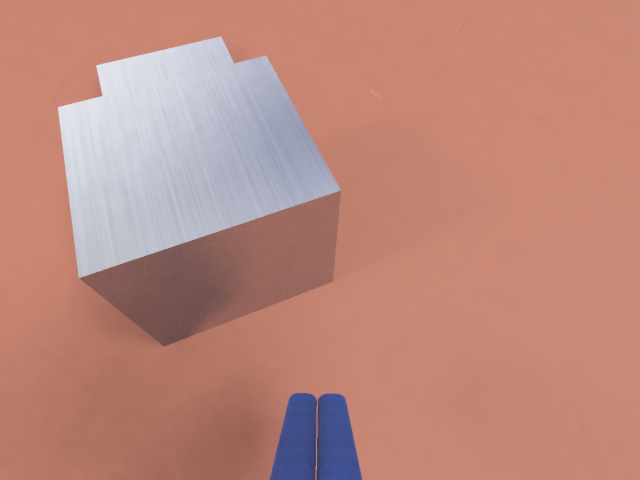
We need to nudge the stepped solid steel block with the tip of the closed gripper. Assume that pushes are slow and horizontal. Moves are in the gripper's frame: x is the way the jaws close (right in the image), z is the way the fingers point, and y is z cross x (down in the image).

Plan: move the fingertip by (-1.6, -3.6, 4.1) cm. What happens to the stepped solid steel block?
It slides, and turns counterclockwise by about 5° (seen from above).
